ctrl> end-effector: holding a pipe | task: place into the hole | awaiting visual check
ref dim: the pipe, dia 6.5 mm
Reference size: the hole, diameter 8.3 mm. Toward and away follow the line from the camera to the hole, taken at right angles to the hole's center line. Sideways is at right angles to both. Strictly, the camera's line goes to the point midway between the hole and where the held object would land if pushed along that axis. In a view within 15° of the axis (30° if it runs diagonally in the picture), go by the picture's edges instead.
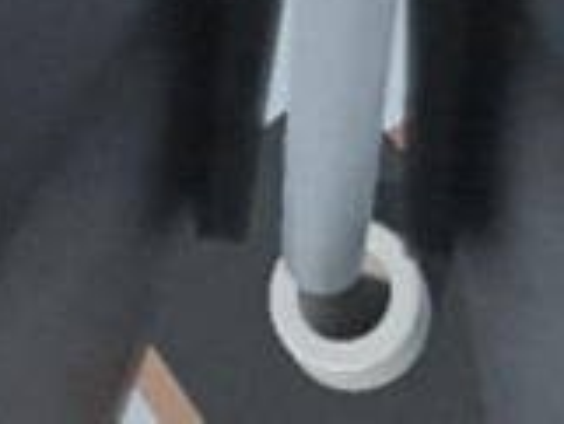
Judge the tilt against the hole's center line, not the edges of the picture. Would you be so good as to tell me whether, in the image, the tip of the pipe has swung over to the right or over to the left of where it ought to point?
It has swung 12° over to the left.
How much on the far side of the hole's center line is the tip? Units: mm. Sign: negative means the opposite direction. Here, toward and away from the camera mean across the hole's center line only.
-2.3
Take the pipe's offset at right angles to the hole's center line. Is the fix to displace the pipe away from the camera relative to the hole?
Yes
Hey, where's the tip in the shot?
[323, 252]
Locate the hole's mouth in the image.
[344, 291]
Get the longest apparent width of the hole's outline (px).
100 px
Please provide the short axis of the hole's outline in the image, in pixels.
94 px
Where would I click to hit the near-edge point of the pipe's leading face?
[345, 288]
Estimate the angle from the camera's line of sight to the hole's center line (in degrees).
18 deg
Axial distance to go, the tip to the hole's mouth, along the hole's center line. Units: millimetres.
18.0 mm
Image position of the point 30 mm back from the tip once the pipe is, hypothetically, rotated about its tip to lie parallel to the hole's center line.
[245, 120]
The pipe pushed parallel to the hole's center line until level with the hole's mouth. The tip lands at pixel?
[360, 313]
